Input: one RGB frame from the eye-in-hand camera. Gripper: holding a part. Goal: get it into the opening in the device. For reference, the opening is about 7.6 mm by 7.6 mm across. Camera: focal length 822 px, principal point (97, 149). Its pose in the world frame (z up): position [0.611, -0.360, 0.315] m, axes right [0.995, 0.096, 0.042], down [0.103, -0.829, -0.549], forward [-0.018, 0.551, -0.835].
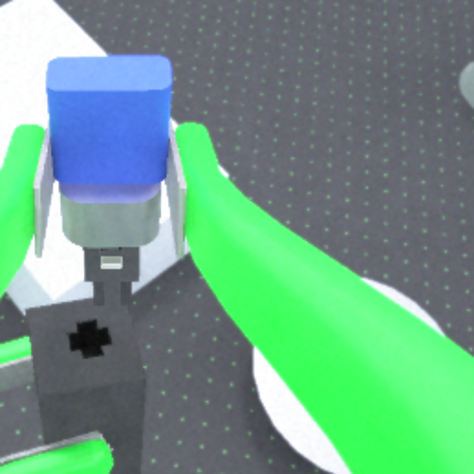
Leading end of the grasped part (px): (112, 298)
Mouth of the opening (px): (89, 338)
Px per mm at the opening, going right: 5.3
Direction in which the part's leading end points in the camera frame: [0.02, 0.72, 0.69]
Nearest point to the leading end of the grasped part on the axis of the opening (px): (88, 305)
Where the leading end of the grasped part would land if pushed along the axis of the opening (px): (112, 332)
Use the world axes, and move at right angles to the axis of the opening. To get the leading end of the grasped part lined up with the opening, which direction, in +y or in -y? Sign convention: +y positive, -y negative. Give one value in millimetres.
-1.7
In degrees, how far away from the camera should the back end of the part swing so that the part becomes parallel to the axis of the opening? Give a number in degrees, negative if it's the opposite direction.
-2.9
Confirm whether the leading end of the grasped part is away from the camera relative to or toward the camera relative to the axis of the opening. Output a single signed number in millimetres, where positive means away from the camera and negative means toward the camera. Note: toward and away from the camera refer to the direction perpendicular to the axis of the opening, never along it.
+1.2
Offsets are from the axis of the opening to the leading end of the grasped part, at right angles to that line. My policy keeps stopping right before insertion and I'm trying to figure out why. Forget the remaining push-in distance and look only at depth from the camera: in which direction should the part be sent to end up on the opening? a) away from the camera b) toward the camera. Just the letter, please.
b
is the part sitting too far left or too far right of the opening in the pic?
too far right
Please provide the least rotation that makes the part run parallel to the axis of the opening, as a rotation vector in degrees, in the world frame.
[3, 1, 0]
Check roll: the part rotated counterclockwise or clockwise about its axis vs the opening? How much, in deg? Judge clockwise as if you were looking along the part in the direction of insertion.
11.4 degrees clockwise
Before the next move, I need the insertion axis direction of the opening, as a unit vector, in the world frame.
[0.07, -0.17, -0.98]
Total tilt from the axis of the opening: 3.0 degrees
